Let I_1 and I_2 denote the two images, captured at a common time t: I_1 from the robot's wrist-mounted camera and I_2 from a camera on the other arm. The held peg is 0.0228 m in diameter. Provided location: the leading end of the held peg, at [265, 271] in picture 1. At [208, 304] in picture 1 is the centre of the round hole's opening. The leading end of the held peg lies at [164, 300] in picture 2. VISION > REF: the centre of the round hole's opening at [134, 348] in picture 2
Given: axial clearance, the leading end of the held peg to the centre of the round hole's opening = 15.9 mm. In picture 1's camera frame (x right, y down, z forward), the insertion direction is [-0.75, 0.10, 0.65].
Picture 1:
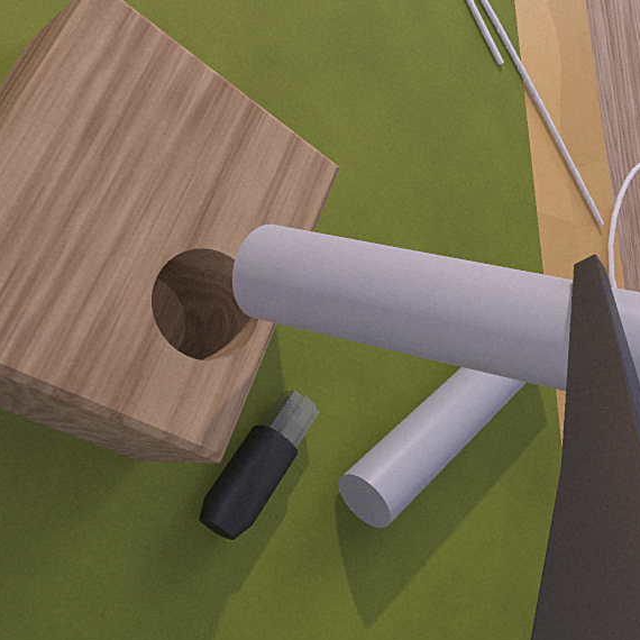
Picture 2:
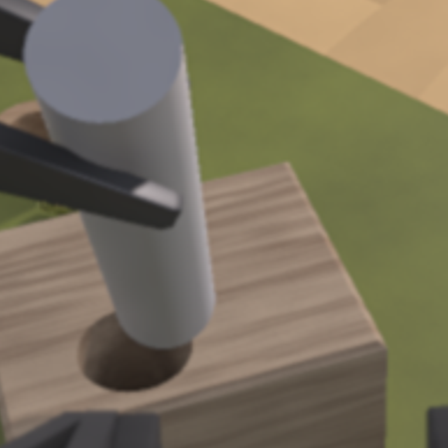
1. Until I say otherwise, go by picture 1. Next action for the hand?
Tilt the held peg's back end 21.3° toward the top of the picture and 16.4° toward the viewer, pivoting on its tip. Shift the held peg 4.3 mm toward the bottom of the picture and 7.7 mm toward the viewer. Then slide it straight in.
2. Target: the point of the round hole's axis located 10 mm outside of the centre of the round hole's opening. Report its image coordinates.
[229, 299]
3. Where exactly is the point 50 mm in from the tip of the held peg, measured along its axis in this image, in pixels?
[452, 311]
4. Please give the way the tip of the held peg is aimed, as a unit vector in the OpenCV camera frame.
[-0.92, -0.19, 0.34]
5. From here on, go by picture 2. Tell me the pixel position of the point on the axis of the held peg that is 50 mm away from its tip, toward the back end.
[145, 219]
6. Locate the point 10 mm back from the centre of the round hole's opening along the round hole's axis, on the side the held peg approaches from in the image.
[129, 319]
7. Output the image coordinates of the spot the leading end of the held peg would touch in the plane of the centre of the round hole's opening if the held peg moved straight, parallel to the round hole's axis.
[172, 347]
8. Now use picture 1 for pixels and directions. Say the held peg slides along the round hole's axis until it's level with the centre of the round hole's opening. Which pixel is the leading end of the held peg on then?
[231, 280]
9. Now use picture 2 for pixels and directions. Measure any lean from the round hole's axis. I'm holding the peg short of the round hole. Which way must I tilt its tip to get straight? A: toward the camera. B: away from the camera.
A
